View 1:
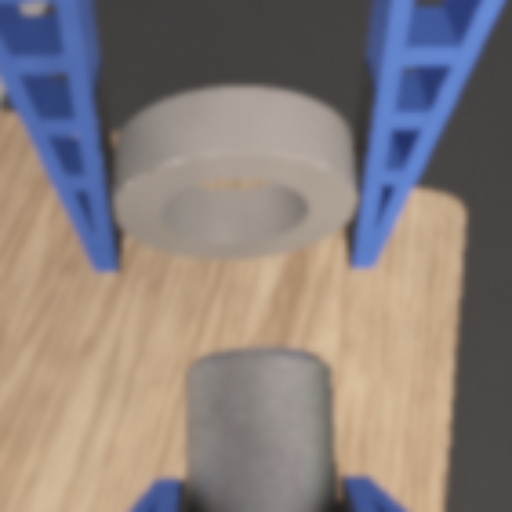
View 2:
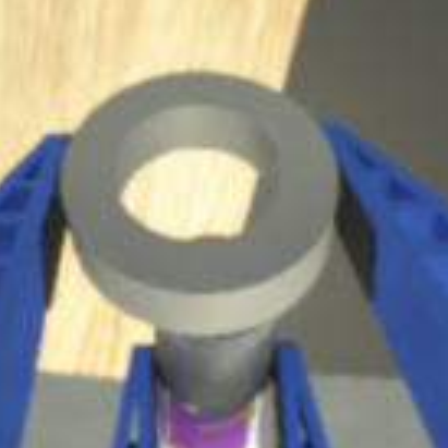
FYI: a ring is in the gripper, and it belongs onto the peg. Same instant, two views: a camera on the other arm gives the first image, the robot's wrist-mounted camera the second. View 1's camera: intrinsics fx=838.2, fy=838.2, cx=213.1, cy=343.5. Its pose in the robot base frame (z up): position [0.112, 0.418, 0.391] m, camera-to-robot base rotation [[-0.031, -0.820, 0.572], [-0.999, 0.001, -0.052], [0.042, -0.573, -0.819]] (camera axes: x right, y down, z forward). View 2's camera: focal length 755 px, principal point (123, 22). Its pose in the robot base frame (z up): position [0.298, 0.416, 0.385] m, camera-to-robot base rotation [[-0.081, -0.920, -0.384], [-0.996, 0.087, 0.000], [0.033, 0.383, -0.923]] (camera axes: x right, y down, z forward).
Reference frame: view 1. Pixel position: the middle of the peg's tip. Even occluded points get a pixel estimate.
(258, 361)
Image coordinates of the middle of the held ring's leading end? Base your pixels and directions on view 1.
(235, 214)
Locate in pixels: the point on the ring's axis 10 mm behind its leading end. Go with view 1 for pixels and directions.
(233, 164)
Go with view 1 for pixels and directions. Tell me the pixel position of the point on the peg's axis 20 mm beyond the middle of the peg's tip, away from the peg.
(255, 252)
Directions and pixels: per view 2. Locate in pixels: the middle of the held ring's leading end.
(197, 211)
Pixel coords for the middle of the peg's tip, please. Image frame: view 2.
(215, 286)
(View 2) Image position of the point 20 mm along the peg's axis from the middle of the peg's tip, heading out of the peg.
(217, 232)
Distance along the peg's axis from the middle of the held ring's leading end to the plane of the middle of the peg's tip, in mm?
27.3 mm
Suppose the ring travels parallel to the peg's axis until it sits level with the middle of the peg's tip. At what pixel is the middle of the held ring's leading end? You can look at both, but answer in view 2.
(197, 287)
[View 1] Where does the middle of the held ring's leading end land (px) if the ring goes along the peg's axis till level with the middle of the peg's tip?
(238, 361)
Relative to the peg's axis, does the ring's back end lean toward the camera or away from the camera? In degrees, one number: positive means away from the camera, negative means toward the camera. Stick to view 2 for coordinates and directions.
3
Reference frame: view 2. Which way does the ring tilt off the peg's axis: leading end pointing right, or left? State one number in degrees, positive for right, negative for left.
1
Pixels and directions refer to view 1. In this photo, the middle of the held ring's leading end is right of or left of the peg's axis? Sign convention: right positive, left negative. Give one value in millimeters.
-3.5
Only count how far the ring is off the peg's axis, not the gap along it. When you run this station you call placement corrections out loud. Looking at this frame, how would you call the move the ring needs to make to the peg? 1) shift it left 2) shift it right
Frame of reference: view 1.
2
